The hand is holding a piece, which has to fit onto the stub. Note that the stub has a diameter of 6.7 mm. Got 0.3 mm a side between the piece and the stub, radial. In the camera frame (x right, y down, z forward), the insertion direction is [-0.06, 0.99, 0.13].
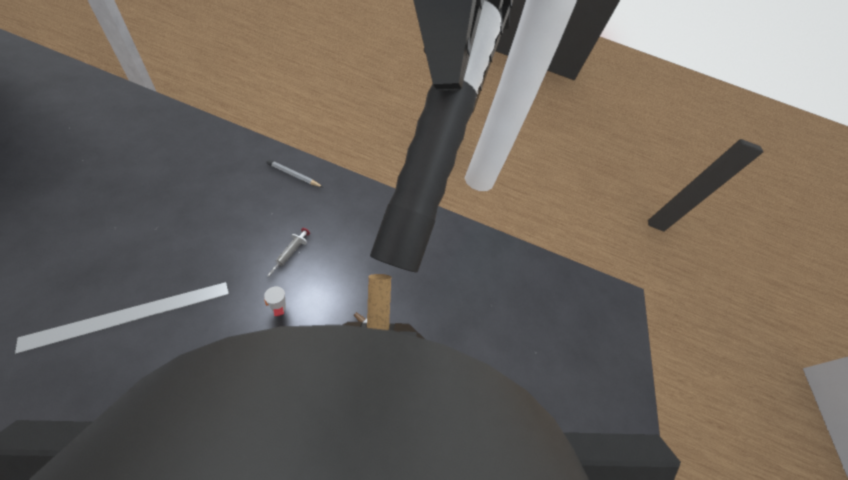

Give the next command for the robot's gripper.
Swing the piece's tail end 16.9° left and 7.7° closer to the camera, pivoting on its leading end. Move the piece 3.9 mm left and 0.7 mm closer to the camera. Then push it straight on.
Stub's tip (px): x=379, y=276
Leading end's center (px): x=393, y=264
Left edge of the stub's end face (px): x=368, y=276
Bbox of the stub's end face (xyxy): [368, 273, 391, 279]
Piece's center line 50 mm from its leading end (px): x=448, y=107
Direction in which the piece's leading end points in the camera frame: [-0.33, 0.94, -0.03]
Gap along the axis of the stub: 3.7 mm
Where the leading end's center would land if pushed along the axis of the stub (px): x=393, y=276
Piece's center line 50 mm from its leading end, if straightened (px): x=401, y=87
